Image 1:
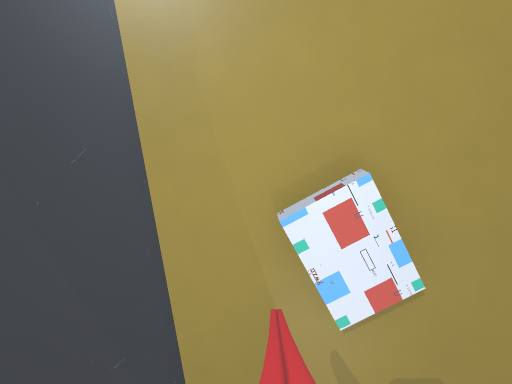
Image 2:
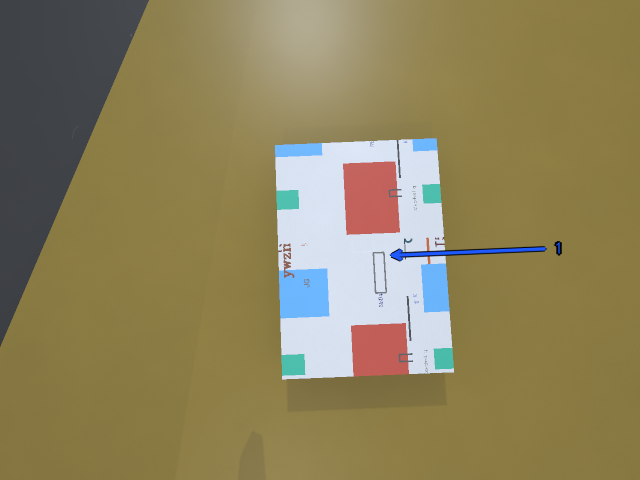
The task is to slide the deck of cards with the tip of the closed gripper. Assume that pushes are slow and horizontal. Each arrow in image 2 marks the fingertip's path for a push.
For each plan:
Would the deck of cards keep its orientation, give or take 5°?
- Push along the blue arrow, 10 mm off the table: Yes
